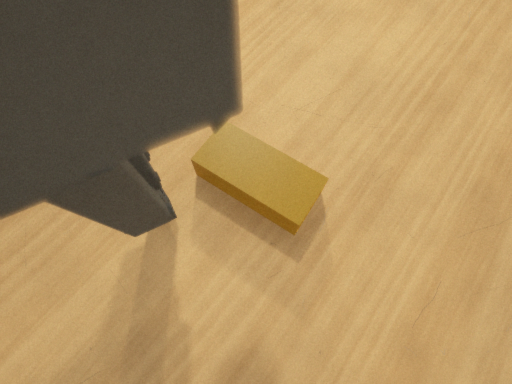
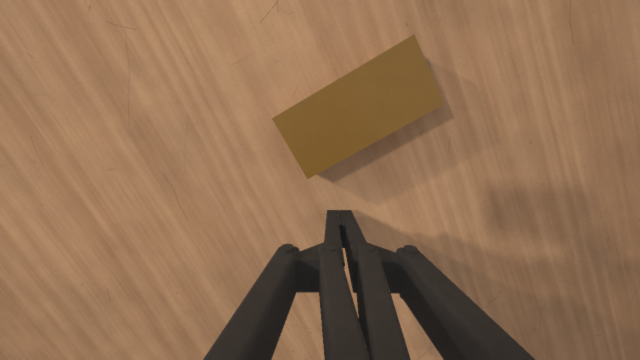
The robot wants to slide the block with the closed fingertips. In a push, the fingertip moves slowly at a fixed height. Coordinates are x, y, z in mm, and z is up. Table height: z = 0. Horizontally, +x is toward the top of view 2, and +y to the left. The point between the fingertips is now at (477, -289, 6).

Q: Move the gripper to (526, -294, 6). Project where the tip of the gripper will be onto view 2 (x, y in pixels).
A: (351, 128)

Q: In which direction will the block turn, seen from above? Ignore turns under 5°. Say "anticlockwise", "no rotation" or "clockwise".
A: clockwise

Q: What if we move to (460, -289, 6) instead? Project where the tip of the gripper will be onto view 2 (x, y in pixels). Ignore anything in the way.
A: (338, 250)

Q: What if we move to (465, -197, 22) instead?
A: (153, 256)

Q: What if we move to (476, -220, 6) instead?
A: (211, 223)

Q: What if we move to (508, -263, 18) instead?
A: (286, 169)

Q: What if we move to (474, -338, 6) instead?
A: (429, 226)
